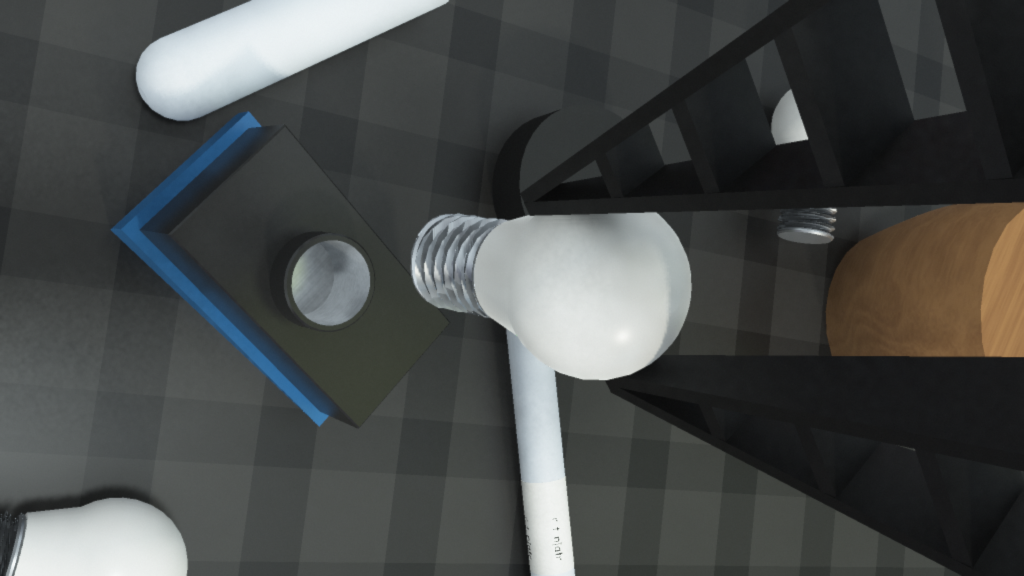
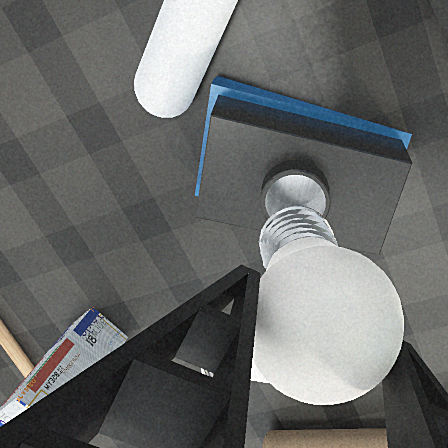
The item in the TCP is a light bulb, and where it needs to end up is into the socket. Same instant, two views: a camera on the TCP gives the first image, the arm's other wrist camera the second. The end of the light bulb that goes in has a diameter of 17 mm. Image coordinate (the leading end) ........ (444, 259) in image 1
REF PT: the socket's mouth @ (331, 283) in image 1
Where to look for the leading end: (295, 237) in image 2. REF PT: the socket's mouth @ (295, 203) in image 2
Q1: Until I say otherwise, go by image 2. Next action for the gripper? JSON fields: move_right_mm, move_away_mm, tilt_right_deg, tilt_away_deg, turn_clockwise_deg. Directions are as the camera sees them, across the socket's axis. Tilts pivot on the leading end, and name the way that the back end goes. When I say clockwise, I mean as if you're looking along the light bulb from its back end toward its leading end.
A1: {"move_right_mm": 0.2, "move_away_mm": 8.3, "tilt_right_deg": -9, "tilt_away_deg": 2, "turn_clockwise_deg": 0}
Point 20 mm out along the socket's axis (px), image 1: (378, 292)
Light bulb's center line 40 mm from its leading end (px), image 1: (621, 290)
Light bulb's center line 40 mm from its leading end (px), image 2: (330, 340)
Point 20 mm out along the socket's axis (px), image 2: (295, 236)
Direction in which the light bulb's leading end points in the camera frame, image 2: [-0.20, -0.52, 0.83]
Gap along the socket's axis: 36.0 mm
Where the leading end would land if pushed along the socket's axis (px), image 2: (294, 176)
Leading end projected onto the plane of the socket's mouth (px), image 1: (351, 248)
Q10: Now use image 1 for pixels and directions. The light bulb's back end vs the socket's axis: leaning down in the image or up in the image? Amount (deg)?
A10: Down, 1.3°
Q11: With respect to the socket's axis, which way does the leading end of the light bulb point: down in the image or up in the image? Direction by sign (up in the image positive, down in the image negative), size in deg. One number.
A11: 1.3
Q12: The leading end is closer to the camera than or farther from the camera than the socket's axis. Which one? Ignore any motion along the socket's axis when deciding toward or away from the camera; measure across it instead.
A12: Farther
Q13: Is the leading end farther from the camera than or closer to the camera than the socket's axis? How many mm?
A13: Farther, 3.2 mm
